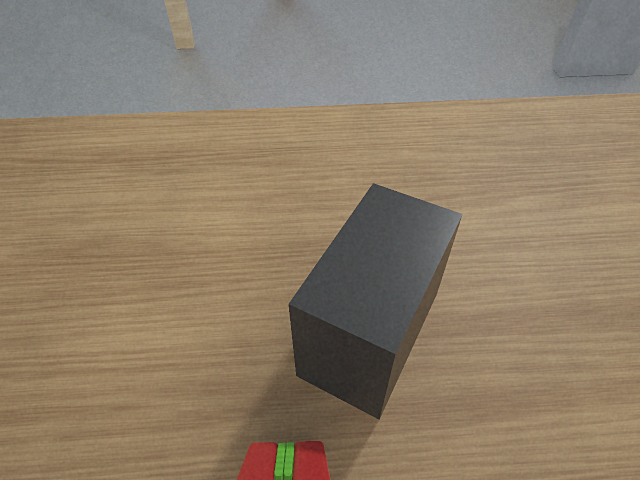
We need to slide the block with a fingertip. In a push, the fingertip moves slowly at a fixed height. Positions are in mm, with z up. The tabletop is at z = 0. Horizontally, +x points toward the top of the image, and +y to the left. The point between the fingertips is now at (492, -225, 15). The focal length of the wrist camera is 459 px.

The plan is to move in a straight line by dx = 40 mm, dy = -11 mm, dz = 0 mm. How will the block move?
It slides, and turns clockwise by about 5° (seen from above).
